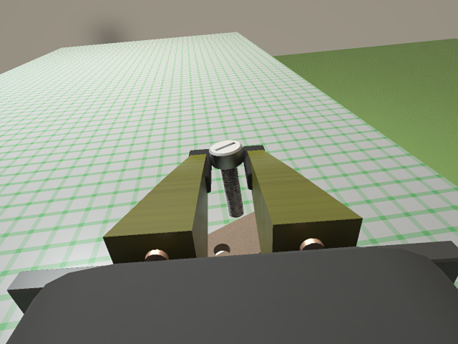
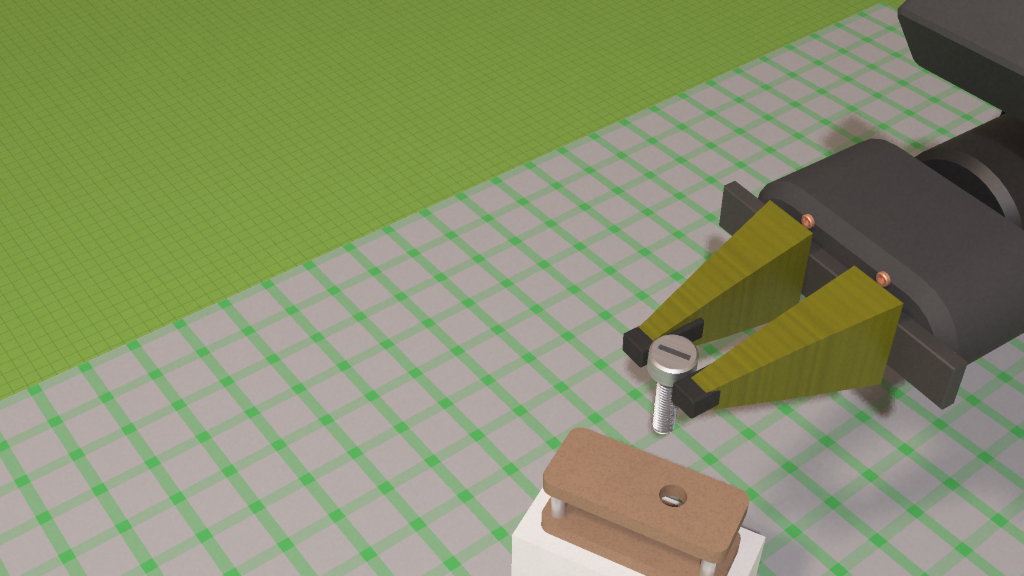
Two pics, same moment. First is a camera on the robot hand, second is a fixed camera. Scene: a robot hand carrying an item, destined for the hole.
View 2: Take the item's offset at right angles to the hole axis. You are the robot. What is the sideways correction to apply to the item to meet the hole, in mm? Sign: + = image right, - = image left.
+6.7 mm
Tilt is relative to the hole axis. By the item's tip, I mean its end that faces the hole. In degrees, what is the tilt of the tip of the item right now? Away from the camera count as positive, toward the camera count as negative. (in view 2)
+6°
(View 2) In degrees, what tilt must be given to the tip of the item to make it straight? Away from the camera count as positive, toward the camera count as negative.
-6°
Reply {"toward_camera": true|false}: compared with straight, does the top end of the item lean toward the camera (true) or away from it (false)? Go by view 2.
{"toward_camera": true}
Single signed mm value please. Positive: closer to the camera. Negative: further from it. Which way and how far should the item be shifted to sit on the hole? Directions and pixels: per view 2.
6.7
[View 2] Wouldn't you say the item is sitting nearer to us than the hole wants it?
No
